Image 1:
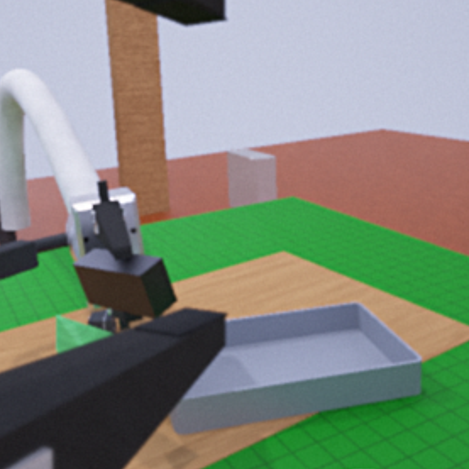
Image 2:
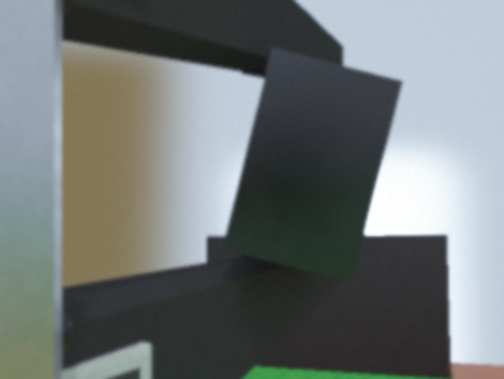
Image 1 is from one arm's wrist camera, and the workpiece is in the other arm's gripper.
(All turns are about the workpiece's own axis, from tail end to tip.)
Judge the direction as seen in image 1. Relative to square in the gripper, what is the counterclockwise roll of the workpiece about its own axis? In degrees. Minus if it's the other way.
14
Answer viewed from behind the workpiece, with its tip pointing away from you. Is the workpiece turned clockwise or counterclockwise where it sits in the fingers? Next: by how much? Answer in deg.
14° clockwise
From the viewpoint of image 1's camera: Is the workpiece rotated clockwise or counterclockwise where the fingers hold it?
counterclockwise
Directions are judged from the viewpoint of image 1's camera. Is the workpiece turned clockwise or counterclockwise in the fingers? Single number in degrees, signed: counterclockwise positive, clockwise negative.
14
